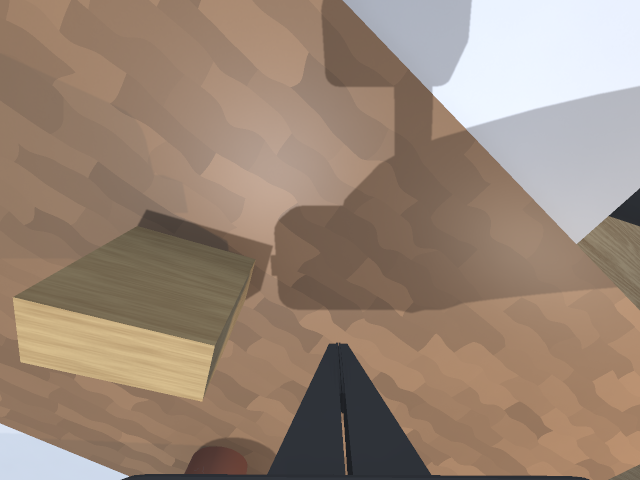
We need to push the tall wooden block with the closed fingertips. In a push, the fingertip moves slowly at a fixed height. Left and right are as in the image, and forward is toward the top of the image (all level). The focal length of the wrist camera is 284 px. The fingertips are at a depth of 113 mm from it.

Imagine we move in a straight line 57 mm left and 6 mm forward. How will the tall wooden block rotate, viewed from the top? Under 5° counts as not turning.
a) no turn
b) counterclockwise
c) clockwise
a

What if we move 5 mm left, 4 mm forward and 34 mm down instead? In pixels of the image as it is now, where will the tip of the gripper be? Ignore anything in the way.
(325, 294)

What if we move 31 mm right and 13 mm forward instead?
(421, 326)

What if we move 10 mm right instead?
(363, 351)

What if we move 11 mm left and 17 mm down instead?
(310, 324)
